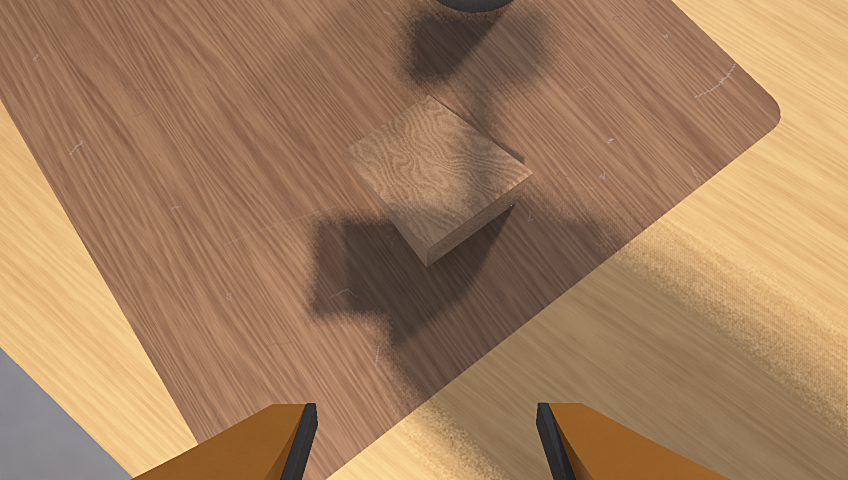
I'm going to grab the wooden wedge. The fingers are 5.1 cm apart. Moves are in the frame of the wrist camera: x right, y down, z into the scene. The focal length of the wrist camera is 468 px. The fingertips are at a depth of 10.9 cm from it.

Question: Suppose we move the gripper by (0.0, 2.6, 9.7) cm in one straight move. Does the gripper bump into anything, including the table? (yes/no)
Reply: no
